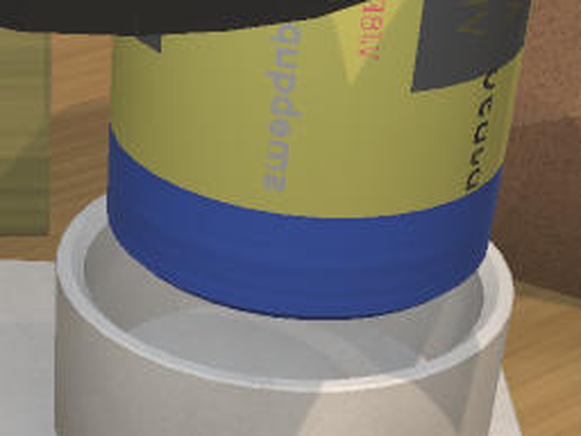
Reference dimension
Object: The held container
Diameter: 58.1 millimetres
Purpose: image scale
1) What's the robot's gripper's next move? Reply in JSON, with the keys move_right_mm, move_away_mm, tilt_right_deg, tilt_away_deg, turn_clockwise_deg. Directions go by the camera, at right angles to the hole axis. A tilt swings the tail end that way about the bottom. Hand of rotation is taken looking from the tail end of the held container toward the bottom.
{"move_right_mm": -1.3, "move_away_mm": 1.1, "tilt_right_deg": 0, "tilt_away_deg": 0, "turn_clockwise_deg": 0}
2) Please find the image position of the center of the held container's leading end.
(295, 227)
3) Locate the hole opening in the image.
(284, 261)
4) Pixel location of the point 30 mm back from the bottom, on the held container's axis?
(315, 43)
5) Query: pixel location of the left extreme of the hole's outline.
(86, 243)
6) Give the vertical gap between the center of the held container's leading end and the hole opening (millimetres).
6.8 mm
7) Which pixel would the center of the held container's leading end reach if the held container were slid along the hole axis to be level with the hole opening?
(291, 266)
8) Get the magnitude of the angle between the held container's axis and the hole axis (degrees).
0.3°
